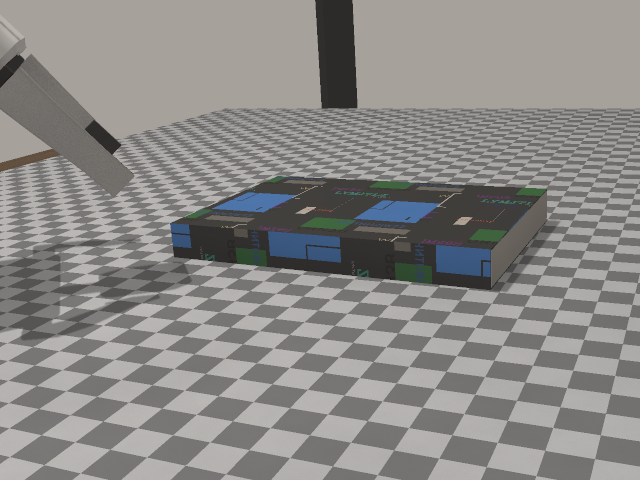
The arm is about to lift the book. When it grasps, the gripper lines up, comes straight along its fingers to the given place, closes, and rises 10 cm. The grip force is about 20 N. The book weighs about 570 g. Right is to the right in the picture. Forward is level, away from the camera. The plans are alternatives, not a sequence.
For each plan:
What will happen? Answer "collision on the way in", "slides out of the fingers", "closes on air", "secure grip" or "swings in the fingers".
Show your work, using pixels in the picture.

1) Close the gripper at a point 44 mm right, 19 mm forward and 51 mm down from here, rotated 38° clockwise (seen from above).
Open fingertips: (155, 258) and (236, 212)
Their height above the table: 13 mm
Way in: a finger hits the book at (228, 198).
Answer: collision on the way in

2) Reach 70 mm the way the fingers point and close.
Open fingertips: (186, 220) and (211, 262)
Their height above the table: 10 mm
Way in: clear.
The fingers overlap it by 20 mm from their tips.
They meet a corner or a slope.
That's too steep for friction to hold.
Answer: slides out of the fingers
